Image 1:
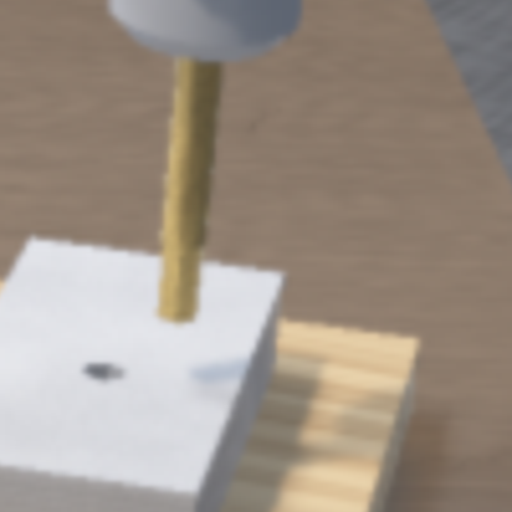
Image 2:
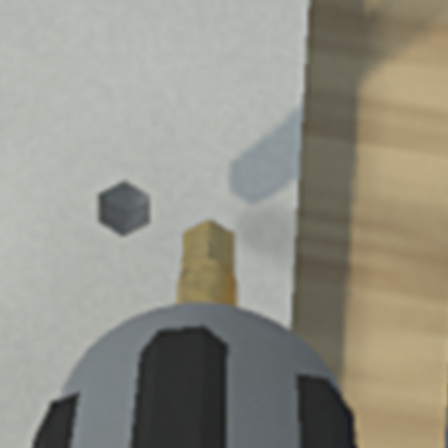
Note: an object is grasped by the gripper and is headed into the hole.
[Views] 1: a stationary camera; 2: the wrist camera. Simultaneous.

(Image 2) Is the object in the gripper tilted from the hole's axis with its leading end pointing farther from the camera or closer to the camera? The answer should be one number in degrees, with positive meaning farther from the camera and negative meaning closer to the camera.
0
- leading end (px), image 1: x=177, y=317
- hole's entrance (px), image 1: x=105, y=371
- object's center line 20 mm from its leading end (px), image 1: x=191, y=164
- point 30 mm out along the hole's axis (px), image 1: x=124, y=144
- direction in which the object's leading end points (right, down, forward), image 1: [-0.08, 0.93, 0.35]
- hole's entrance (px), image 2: x=124, y=208
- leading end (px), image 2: x=208, y=244
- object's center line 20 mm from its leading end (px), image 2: x=205, y=335
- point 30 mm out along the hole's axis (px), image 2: x=106, y=340
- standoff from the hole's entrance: 8.5 mm
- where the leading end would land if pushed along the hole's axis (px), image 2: x=210, y=211
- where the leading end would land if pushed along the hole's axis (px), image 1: x=171, y=380
